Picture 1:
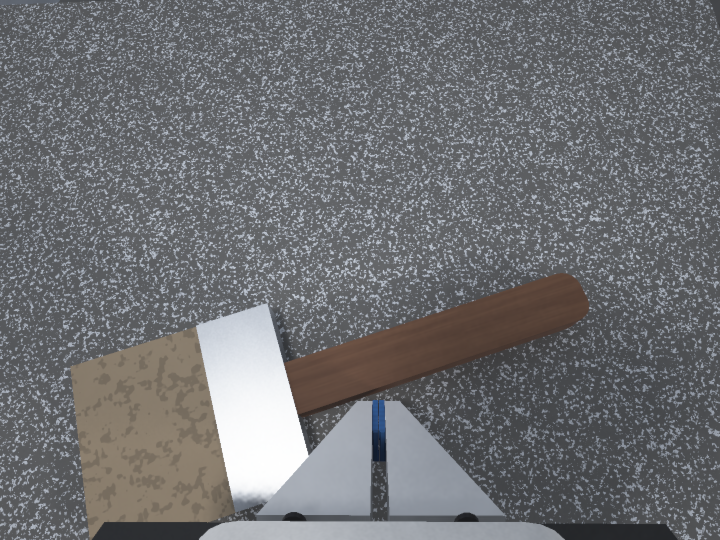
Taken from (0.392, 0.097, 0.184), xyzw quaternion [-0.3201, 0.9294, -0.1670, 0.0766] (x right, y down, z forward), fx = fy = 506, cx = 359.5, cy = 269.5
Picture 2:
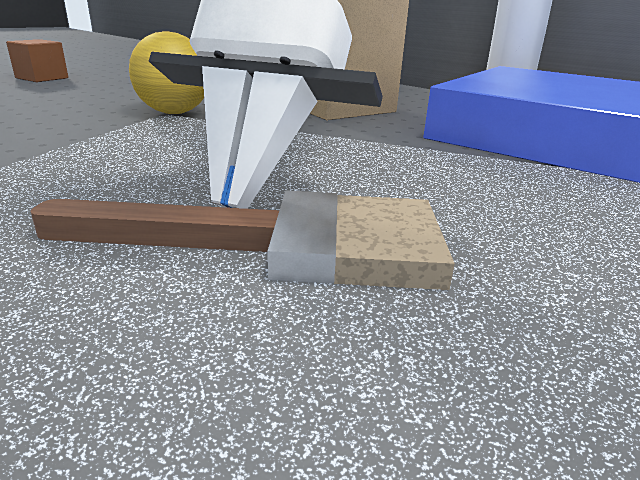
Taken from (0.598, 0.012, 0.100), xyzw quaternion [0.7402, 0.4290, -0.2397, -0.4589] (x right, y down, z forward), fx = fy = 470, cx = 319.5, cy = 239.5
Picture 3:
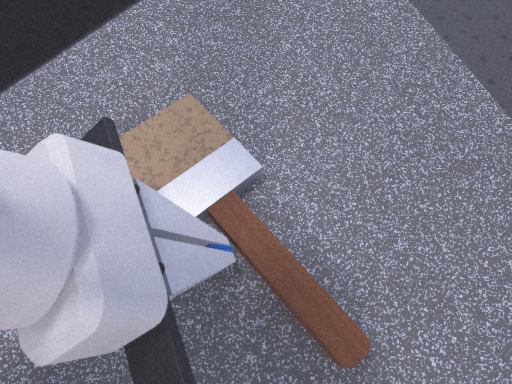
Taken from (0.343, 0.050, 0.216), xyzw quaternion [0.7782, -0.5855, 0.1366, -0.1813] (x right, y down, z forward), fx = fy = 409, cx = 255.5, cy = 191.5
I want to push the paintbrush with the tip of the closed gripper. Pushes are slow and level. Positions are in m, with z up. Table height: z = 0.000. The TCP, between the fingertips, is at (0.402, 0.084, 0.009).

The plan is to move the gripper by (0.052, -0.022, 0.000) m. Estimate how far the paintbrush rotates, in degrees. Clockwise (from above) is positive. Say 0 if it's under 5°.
-36

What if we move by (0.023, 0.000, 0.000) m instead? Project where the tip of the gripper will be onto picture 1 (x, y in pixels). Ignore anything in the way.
(326, 371)

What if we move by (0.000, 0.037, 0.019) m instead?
(296, 516)

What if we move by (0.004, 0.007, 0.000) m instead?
(356, 424)

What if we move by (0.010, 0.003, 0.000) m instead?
(350, 401)
